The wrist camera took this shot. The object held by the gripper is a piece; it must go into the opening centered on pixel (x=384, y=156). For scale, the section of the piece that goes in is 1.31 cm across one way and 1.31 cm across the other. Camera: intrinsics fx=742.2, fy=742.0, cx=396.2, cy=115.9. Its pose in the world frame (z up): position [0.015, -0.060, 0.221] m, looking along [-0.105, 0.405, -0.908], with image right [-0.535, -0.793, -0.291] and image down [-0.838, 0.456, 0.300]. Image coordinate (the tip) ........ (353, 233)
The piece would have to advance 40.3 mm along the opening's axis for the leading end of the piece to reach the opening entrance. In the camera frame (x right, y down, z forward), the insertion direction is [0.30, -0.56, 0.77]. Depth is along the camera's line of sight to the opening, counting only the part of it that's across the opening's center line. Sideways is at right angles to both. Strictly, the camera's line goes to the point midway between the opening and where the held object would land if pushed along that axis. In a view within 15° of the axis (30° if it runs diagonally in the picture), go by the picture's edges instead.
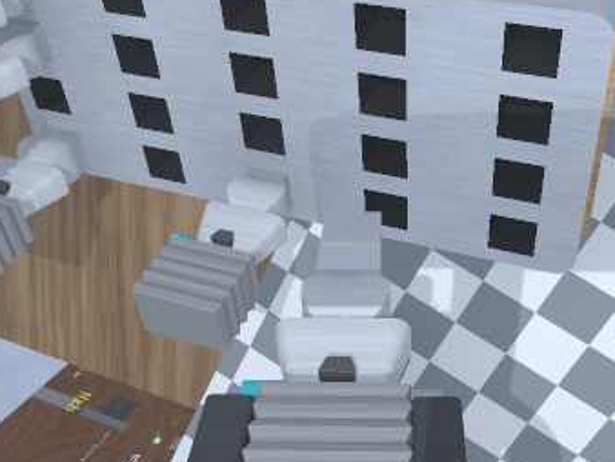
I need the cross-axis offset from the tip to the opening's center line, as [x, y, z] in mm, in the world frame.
[-3.1, 10.0, -2.6]
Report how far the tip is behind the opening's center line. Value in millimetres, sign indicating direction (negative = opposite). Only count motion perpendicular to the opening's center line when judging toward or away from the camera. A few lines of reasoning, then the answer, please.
Tip at (353, 233), opening at (384, 156)
Gap along the axis ≈ 40.3 mm
Pushed straight in, it lands at (403, 135)
Its miss has a component of 27.8 px toward the viewer
Scale that way ≈ 2.62 px/mm
Offset = 27.8 / 2.62 = 10.6 mm
=> -10.6
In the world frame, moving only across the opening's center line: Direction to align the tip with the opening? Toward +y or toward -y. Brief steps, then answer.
Move to the right ≈ -2.1 mm, along [-0.86, -0.50, -0.11]
Move away from the viewer ≈ 10.6 mm, along [-0.46, 0.84, -0.27]
y: -2.1 × -0.5 + 10.6 × 0.84 = 10.0 mm
=> +y
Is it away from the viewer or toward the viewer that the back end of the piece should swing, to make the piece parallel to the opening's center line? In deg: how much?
15 degrees away
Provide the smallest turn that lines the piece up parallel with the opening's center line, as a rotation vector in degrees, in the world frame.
[-19, 3, -5]
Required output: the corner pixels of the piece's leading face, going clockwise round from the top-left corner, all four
(326, 211), (380, 211), (380, 255), (328, 254)
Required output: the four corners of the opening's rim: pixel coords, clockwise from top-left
(360, 133), (406, 141), (407, 179), (362, 170)
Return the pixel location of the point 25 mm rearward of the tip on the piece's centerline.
(347, 304)
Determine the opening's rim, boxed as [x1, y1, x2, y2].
[360, 133, 407, 179]
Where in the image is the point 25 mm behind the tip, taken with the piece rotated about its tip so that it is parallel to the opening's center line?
(313, 313)
